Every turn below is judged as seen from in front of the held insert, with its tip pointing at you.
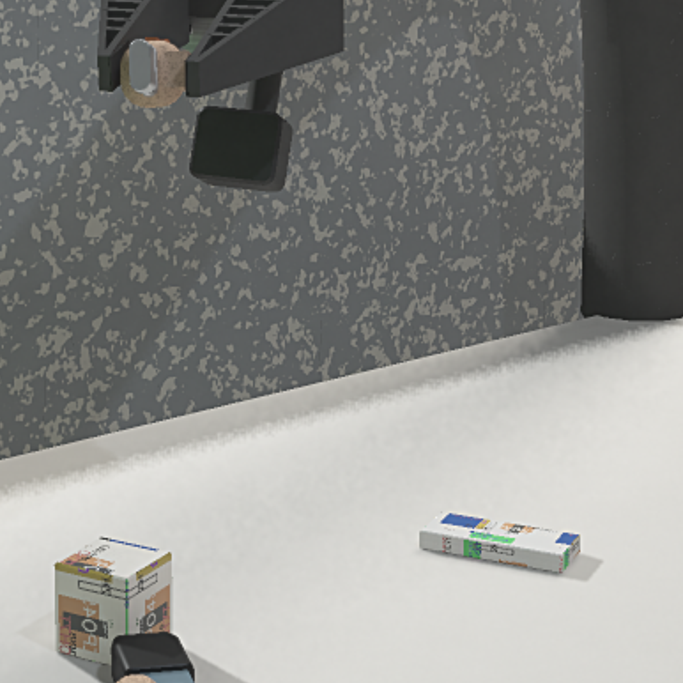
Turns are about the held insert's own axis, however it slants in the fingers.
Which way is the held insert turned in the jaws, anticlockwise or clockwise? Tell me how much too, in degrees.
Anticlockwise, 7°
